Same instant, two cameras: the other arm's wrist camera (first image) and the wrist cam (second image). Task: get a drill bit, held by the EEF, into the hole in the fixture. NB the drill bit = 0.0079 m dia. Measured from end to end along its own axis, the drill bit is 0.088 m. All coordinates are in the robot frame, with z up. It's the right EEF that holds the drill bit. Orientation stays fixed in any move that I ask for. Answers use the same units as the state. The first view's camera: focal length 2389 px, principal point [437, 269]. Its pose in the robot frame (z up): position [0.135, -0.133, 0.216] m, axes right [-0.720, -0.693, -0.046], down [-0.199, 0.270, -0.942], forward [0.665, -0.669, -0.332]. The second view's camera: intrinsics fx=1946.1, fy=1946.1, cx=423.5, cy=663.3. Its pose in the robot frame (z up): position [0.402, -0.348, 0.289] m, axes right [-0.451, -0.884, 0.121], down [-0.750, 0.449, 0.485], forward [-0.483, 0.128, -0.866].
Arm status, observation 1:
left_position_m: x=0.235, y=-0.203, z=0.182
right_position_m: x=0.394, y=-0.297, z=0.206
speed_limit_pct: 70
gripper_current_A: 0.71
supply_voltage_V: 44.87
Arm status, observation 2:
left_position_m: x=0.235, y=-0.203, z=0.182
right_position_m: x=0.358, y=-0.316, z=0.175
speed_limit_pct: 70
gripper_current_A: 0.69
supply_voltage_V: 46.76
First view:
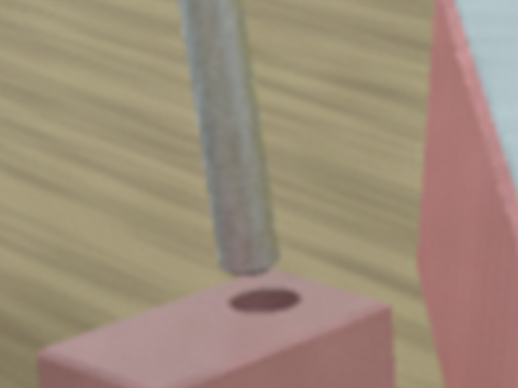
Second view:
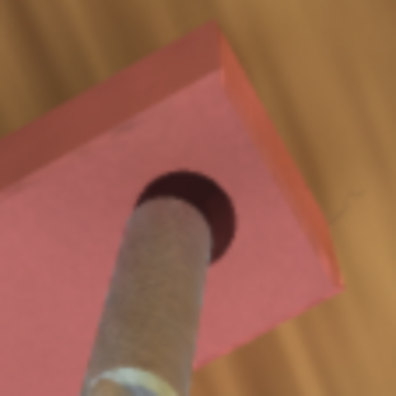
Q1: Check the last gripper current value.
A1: 0.69 A
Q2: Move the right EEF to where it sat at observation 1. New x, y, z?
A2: x=0.394, y=-0.297, z=0.206
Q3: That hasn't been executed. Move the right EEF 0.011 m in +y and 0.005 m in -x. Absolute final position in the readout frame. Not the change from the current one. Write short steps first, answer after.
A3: Now at x=0.358, y=-0.316, z=0.175
Move by x=-0.005, y=0.011, z=0.000
x: 0.358 - 0.005 = 0.353
y: -0.316 + 0.011 = -0.305
z: 0.175 + 0.000 = 0.175
Final answer: x=0.353, y=-0.305, z=0.175
